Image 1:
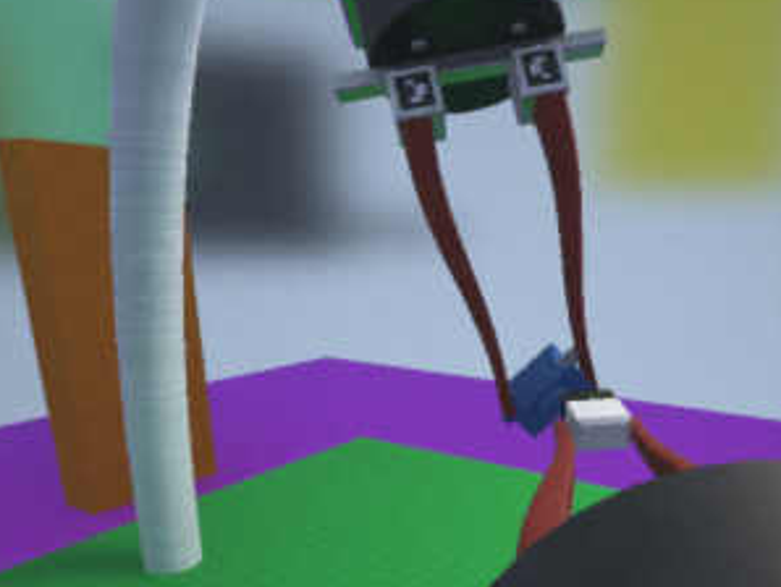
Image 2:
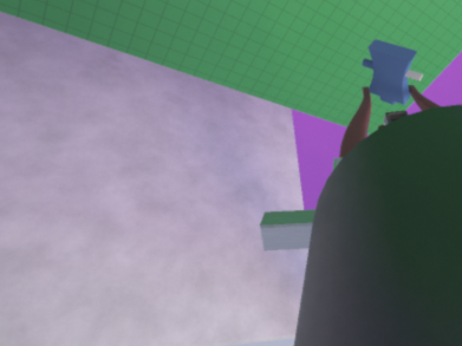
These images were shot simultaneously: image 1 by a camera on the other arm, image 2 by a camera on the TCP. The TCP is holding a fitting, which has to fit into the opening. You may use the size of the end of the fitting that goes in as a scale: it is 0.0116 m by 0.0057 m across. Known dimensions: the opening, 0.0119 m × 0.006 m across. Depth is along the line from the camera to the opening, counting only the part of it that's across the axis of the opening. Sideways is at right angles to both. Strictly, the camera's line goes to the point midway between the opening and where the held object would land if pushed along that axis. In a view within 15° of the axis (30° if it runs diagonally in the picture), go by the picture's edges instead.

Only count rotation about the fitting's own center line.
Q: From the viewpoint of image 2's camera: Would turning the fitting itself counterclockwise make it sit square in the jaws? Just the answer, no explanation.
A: yes
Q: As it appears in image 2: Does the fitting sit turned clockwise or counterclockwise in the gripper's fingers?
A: clockwise
